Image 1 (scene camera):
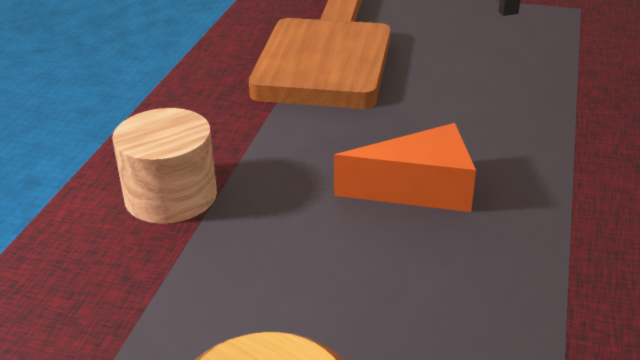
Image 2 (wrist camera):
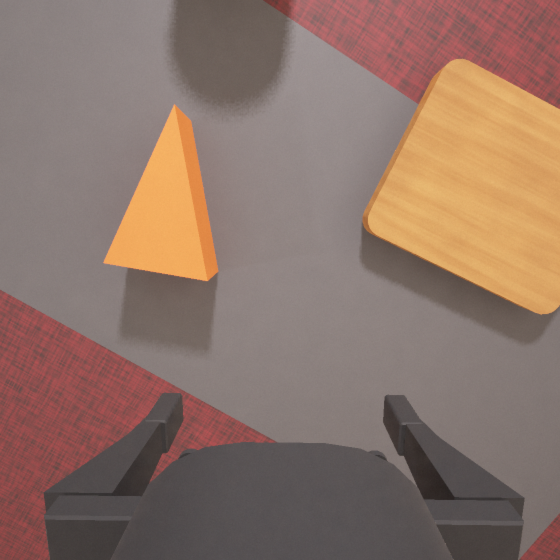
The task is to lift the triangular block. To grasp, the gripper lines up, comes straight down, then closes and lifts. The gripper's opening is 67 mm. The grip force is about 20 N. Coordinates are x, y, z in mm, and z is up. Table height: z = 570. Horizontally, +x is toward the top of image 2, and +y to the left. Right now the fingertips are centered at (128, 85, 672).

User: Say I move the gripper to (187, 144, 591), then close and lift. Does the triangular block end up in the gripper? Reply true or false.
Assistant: true

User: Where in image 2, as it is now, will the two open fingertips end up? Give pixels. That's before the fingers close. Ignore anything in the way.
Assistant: (108, 222) and (235, 222)

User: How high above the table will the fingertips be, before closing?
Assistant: 21 mm

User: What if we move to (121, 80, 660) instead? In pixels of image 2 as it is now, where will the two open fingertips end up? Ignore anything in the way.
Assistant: (208, 405) and (389, 406)

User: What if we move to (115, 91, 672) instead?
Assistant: (170, 442) and (366, 444)

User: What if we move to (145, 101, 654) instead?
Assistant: (152, 338) and (330, 340)

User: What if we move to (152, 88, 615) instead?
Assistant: (208, 297) and (349, 298)
